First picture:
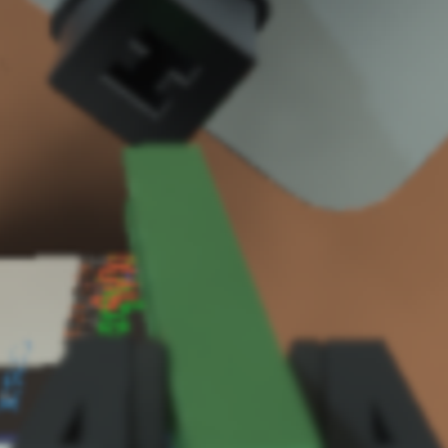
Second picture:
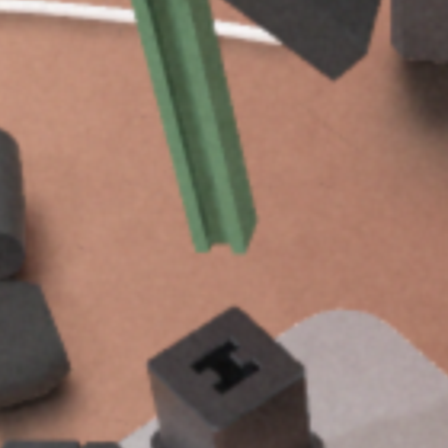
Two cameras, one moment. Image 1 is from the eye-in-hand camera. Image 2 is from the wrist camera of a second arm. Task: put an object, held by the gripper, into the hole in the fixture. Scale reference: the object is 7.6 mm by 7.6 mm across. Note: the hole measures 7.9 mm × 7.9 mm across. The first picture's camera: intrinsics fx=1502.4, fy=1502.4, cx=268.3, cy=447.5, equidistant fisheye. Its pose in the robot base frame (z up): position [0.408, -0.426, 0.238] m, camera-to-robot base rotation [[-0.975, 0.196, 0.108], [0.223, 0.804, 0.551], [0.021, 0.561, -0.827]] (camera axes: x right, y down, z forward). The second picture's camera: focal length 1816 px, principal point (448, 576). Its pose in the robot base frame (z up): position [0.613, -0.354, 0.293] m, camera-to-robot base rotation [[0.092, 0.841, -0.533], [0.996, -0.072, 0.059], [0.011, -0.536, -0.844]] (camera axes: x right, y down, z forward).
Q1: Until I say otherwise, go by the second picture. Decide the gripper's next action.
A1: Tilt the object's tail end 5° to the right and 9° toward the viewer, pivoting on its tip. Roll it 39° clockwise, as seen from its tail end. Move the object 3 mm to the left and 1 mm toward the viewer. Then guide it straight in.
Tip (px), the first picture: (161, 180)
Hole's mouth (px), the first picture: (151, 72)
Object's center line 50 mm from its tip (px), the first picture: (219, 378)
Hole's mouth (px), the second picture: (225, 365)
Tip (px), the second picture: (227, 238)
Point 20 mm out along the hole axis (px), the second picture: (213, 279)
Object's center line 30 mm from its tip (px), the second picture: (184, 58)
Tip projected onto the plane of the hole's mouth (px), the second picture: (242, 356)
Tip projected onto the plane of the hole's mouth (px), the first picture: (171, 89)
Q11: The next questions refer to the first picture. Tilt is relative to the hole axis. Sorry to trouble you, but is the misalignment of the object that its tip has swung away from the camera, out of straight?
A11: Yes
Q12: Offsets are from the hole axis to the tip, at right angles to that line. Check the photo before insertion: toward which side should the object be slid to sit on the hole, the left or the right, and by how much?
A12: The left, 3 mm
